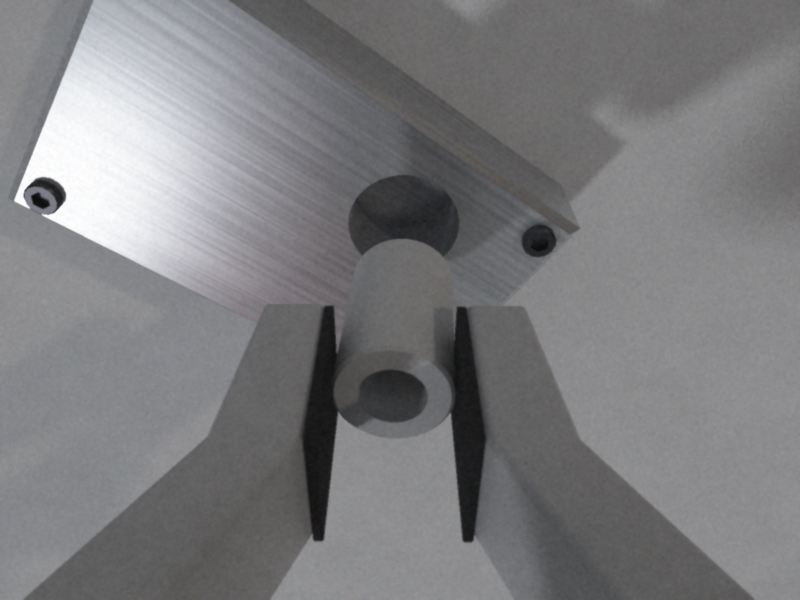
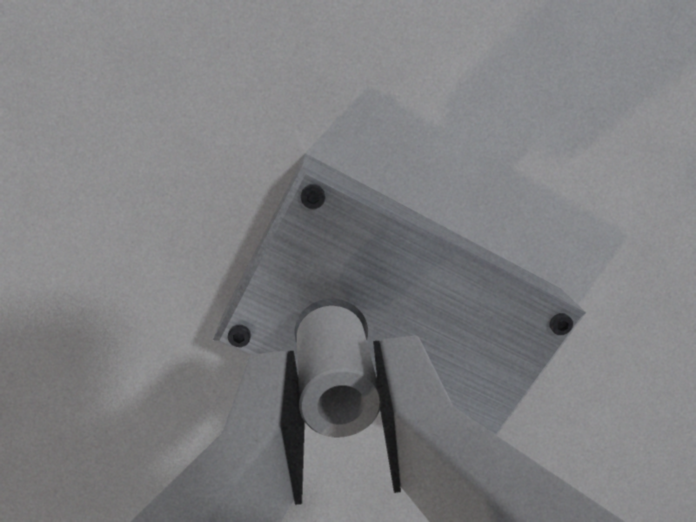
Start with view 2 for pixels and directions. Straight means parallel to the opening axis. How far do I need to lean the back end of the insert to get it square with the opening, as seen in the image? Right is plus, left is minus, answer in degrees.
-3°
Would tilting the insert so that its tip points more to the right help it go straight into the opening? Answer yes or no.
yes
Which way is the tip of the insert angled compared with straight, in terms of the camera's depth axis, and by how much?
Toward the camera, 2°
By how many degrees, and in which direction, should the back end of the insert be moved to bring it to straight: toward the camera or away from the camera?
2°, toward the camera
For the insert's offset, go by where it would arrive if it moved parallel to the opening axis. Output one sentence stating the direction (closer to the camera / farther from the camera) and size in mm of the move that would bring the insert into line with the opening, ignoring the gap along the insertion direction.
Move it 4.5 mm farther from the camera.
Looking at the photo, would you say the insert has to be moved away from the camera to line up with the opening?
Yes
